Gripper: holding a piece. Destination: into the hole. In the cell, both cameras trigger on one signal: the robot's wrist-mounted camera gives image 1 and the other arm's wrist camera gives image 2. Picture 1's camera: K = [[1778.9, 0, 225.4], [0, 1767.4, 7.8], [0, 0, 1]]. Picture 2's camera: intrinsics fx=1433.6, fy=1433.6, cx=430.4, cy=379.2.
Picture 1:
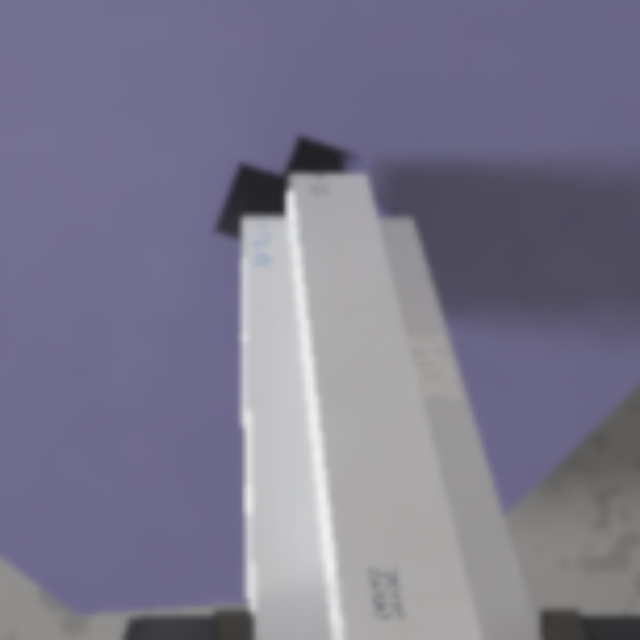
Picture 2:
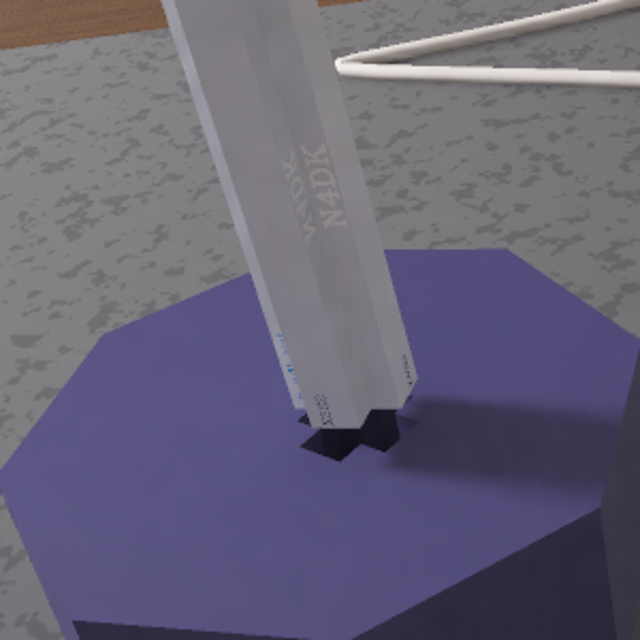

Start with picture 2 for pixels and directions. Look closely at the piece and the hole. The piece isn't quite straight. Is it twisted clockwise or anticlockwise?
anticlockwise
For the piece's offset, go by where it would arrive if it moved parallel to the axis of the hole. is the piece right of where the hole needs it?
yes
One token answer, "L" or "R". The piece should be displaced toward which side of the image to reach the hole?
L
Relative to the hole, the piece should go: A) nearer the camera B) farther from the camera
B
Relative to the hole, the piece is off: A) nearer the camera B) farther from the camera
A
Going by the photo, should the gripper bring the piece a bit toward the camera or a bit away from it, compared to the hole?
A bit away from the camera, 2 mm.
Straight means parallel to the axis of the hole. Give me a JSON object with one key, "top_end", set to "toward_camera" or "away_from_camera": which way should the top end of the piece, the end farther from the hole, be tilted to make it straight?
{"top_end": "toward_camera"}
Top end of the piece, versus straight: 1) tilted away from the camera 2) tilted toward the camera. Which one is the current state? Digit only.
1
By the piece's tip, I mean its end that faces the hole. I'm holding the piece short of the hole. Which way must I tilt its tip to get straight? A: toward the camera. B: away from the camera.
B
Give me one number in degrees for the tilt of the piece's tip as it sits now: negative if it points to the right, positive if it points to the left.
-2.6°
